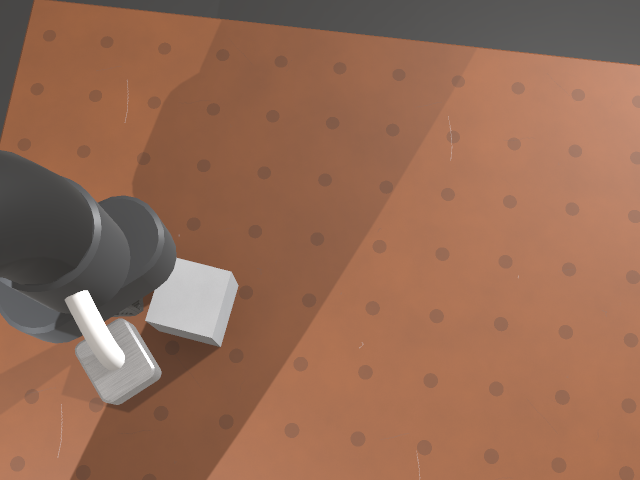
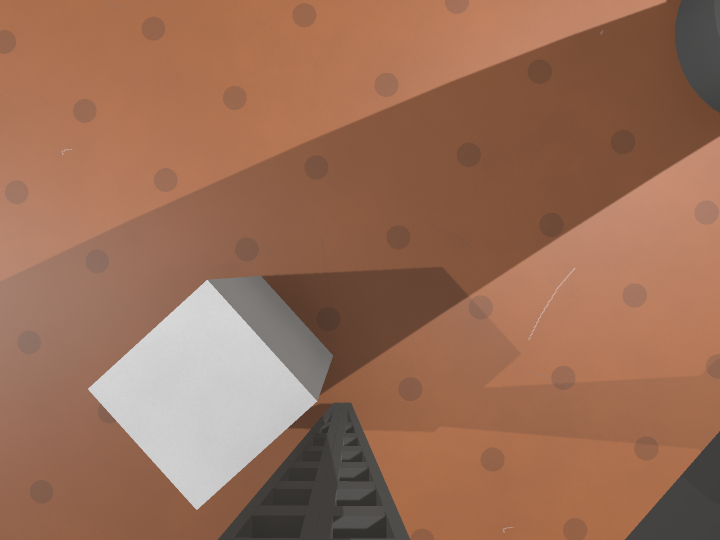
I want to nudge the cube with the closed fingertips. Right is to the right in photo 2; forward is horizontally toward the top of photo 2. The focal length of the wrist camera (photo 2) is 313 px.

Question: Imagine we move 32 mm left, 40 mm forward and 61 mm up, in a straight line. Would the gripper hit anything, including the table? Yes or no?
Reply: Yes
